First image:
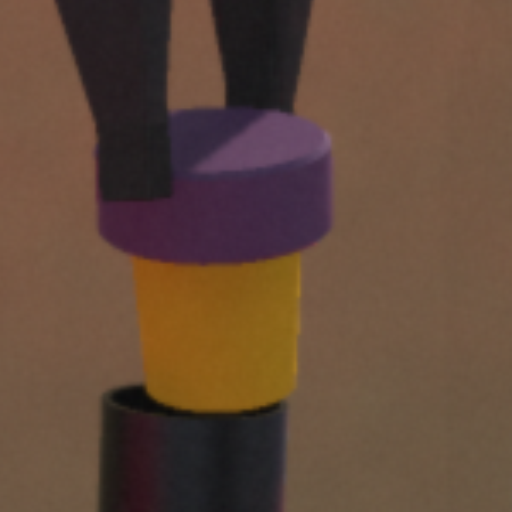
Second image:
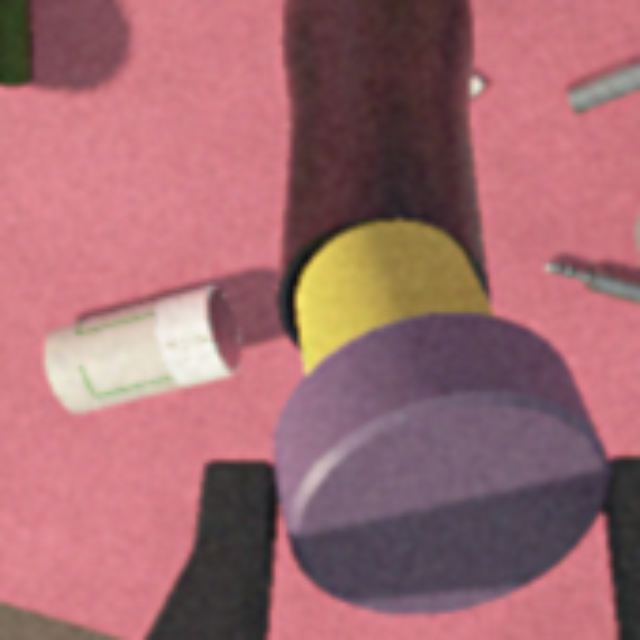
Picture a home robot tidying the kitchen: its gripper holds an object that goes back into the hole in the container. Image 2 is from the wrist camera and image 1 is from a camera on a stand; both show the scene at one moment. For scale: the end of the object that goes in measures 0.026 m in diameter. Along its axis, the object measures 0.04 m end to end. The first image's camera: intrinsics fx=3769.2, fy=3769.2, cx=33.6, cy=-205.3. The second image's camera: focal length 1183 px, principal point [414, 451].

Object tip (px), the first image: [220, 385]
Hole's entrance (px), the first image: [195, 400]
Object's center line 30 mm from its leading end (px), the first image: [214, 199]
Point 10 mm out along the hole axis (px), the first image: [197, 336]
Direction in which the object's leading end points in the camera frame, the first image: [0.04, 0.98, 0.20]
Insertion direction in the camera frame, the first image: [-0.04, 1.00, 0.04]
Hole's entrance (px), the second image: [384, 306]
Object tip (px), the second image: [385, 294]
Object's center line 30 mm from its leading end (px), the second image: [434, 456]
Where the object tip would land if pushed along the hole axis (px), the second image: [385, 280]
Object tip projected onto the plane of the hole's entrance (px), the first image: [220, 404]
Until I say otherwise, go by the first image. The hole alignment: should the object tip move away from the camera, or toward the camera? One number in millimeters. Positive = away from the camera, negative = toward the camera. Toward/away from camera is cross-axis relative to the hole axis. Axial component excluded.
2.2
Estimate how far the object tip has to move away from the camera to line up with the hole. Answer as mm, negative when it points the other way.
2.2
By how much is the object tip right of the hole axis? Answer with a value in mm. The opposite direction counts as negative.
3.9
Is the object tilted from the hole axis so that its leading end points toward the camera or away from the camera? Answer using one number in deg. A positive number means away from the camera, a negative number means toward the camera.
9
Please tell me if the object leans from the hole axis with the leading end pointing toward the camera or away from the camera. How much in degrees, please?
Away, 9 deg
